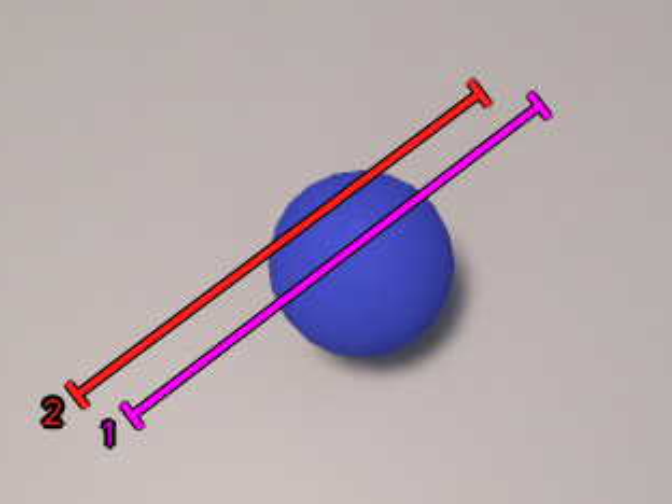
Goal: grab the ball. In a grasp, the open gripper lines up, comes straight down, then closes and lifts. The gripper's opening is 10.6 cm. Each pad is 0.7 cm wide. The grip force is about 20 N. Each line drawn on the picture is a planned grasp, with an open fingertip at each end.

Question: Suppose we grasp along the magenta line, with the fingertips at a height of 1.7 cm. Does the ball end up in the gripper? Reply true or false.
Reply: true
